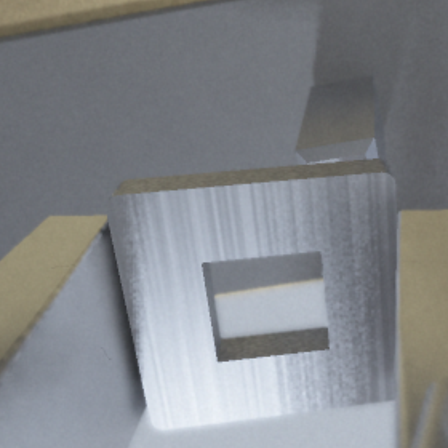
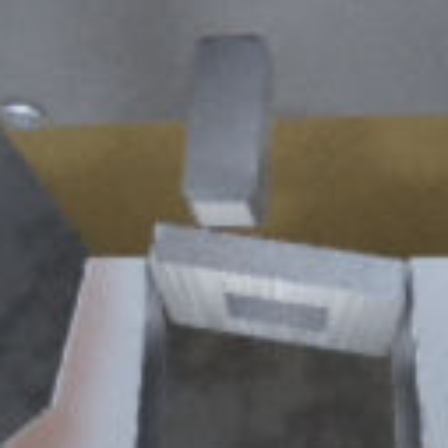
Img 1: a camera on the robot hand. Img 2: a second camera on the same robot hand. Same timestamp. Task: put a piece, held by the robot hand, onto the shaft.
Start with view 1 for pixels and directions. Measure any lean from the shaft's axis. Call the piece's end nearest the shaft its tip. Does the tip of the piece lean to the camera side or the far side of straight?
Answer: It leans to the far side, by 7.4°.

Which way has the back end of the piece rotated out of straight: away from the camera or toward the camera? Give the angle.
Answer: Toward the camera, 7.4°

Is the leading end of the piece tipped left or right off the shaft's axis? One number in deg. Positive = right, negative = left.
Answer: -5.3

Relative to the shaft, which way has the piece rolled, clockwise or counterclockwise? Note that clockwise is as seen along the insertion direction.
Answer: clockwise

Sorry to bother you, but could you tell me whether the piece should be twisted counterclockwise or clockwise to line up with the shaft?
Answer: Counterclockwise

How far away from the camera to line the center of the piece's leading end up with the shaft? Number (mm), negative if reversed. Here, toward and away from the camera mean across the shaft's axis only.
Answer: -7.7

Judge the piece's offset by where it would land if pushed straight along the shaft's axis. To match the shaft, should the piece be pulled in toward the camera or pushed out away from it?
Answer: Pulled in

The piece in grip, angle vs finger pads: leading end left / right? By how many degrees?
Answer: 9.5 degrees left
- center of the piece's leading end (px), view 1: [269, 286]
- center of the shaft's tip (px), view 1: [342, 184]
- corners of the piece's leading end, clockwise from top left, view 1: [114, 179], [388, 156], [398, 374], [160, 404]
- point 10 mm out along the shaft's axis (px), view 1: [338, 231]
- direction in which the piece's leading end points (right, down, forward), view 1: [-0.14, -0.35, 0.93]
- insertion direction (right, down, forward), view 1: [-0.02, -0.45, 0.89]
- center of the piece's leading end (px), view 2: [282, 275]
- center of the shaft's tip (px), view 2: [224, 214]
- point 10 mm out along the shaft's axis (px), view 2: [218, 292]
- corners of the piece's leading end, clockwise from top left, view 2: [154, 219], [410, 259], [388, 322], [179, 288]
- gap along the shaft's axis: 10.1 mm
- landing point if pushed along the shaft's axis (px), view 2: [286, 194]
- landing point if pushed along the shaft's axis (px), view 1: [281, 234]
